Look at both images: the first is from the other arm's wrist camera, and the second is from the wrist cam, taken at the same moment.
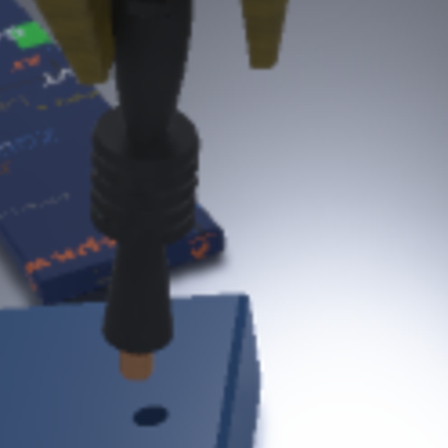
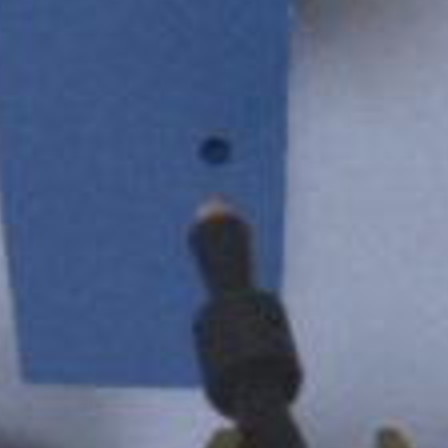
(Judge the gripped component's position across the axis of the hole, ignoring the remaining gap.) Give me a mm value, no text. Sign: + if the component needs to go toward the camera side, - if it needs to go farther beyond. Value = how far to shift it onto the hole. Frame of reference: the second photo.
3.8

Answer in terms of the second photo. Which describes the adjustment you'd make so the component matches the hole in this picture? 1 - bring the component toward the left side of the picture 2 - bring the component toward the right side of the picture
1

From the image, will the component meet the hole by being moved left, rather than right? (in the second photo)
Yes

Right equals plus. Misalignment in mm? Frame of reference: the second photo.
0.7 mm

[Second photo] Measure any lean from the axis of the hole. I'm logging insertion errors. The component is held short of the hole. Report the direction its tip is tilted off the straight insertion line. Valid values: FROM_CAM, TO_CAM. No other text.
TO_CAM

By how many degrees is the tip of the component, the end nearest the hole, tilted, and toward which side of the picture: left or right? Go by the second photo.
13° to the left
